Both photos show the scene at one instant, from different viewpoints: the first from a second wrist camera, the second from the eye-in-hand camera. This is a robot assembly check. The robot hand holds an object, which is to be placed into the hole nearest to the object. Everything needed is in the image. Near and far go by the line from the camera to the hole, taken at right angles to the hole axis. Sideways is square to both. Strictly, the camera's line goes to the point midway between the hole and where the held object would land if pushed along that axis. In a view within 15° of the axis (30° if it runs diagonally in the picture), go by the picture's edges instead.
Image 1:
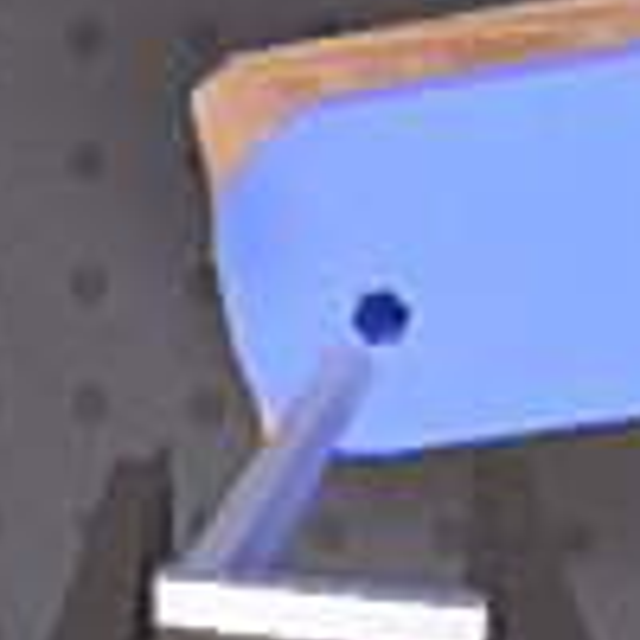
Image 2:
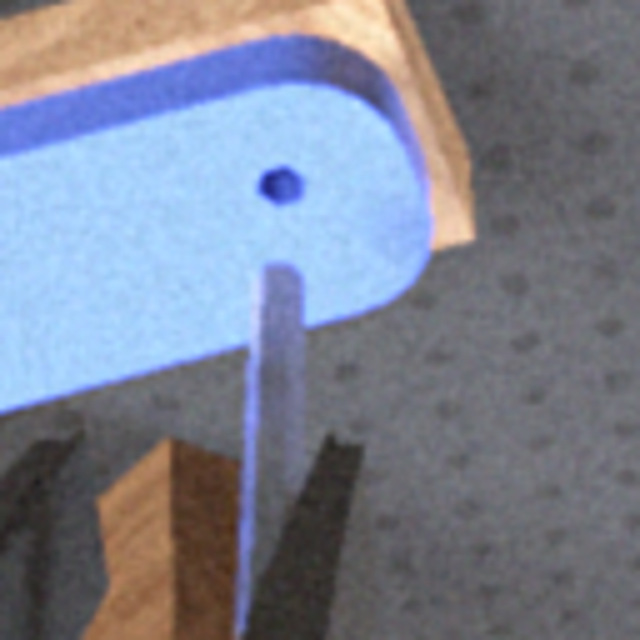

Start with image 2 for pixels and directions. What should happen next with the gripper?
Turn the object 13° counterclockwise, as seen from its tail end. Then slide it straight in.

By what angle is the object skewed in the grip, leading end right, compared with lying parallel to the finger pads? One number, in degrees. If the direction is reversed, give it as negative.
-11

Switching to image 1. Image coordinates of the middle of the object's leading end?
(348, 368)

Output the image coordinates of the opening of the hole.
(380, 317)

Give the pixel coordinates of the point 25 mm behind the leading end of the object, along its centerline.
(279, 478)

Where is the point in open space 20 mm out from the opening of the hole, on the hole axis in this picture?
(335, 391)

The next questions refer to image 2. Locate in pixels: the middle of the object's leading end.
(279, 278)

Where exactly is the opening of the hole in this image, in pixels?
(281, 186)

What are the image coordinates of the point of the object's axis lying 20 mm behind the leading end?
(275, 422)

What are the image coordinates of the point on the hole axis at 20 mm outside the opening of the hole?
(277, 313)

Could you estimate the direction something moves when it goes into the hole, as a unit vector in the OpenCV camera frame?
[-0.20, -0.60, 0.78]

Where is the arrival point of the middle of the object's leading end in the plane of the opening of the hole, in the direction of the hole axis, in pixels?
(282, 187)

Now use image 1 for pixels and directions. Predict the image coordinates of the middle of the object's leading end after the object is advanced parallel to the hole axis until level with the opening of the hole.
(380, 316)

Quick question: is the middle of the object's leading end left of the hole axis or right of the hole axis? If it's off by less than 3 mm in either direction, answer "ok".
ok
